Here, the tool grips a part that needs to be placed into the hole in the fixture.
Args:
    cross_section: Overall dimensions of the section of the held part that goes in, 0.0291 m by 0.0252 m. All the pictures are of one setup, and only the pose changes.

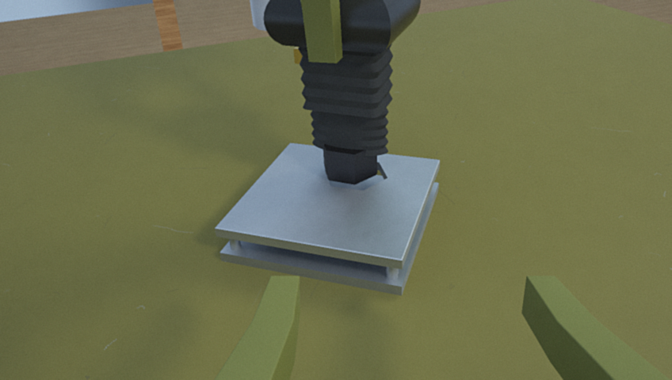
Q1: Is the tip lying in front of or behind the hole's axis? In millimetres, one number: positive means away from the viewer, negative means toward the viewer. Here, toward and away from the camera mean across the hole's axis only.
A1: 2.5
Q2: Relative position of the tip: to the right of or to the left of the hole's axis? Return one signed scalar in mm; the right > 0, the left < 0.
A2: -2.6
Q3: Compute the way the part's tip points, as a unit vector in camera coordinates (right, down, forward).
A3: [0.04, 0.85, 0.53]
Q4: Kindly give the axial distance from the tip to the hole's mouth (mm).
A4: 0.3 mm

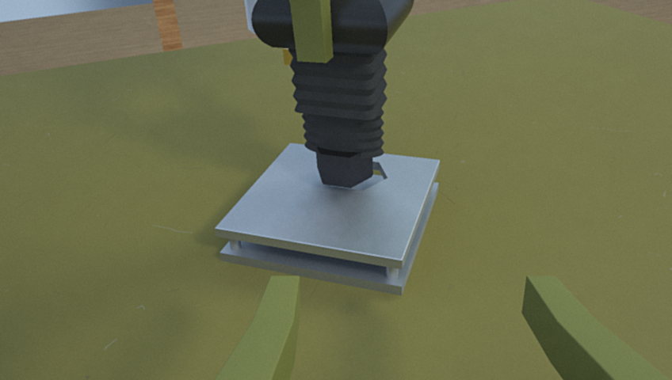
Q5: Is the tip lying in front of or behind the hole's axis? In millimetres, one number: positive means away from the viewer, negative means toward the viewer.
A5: -6.1
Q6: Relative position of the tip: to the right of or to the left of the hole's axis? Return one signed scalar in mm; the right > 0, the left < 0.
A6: -5.4
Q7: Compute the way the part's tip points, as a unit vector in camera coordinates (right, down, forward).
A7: [0.05, 0.83, 0.56]
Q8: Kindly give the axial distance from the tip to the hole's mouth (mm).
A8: 4.1 mm

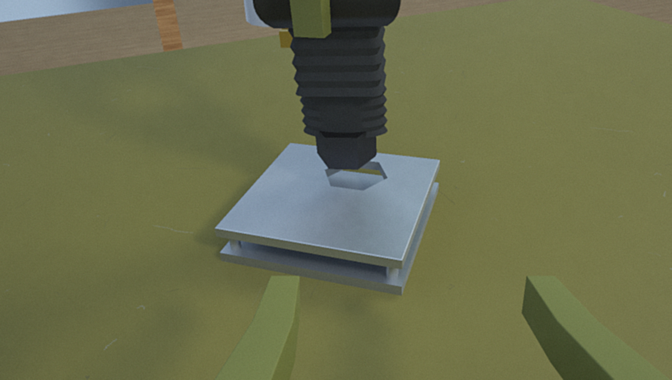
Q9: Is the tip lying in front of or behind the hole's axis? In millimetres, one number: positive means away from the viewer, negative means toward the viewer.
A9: -6.8
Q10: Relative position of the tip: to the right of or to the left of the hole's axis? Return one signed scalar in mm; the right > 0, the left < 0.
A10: -3.9
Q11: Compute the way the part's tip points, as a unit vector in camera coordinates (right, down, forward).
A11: [0.07, 0.82, 0.56]
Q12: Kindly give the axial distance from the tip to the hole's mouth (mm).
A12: 14.0 mm

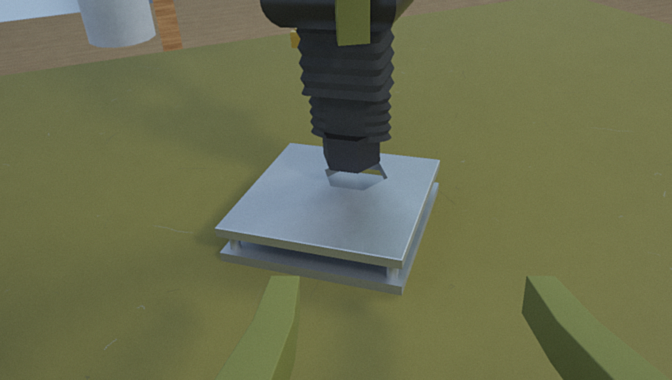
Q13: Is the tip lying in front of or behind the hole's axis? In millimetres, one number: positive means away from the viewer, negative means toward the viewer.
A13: -4.5
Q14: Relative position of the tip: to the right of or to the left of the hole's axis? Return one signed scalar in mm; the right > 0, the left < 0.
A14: -1.8
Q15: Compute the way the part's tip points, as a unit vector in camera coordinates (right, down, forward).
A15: [0.05, 0.85, 0.53]
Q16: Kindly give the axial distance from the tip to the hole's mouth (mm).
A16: 10.4 mm

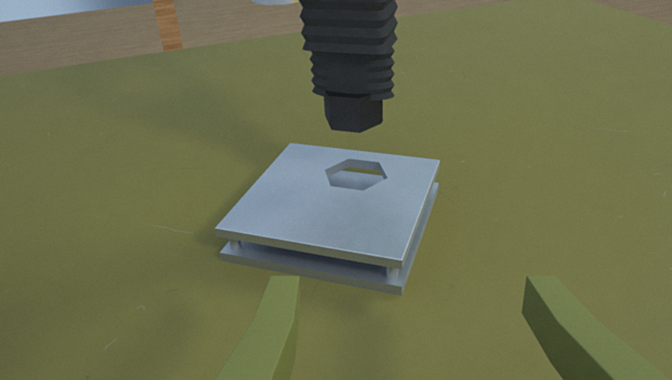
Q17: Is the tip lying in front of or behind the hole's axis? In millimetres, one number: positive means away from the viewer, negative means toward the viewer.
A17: 0.0
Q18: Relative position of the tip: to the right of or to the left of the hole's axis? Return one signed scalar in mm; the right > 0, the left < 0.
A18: 0.0
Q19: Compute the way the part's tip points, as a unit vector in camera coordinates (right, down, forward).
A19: [0.05, 0.85, 0.53]
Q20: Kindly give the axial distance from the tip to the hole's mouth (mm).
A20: 29.4 mm

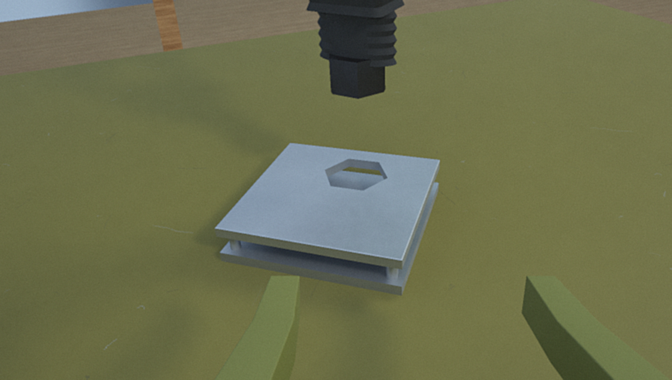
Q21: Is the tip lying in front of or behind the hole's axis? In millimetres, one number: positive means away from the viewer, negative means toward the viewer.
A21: 6.4
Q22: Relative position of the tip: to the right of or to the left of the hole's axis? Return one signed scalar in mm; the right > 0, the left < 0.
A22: 2.7
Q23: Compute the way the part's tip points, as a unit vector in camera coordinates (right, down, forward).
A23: [0.05, 0.85, 0.53]
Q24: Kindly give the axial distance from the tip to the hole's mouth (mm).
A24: 43.5 mm

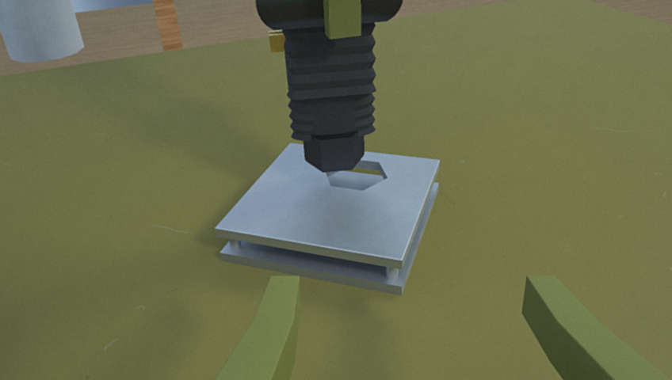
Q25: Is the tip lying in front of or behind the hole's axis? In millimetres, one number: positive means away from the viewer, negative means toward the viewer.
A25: -7.5
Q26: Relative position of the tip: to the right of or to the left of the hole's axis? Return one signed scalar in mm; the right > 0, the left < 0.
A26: -9.9
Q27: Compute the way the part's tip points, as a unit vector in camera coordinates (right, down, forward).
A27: [0.05, 0.85, 0.53]
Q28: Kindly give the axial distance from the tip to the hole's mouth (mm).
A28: 13.2 mm

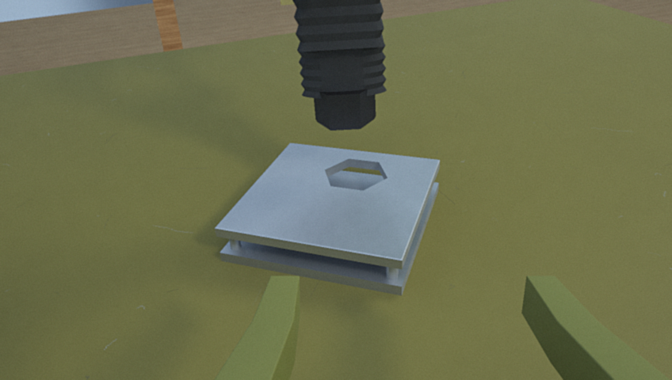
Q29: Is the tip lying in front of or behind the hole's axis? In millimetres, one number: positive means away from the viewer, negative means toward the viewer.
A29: 1.3
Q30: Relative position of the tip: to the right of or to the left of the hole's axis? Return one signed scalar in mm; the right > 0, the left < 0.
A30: -3.7
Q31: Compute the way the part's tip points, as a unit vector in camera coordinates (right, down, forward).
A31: [0.07, 0.88, 0.47]
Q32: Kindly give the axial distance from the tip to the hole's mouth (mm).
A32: 29.1 mm
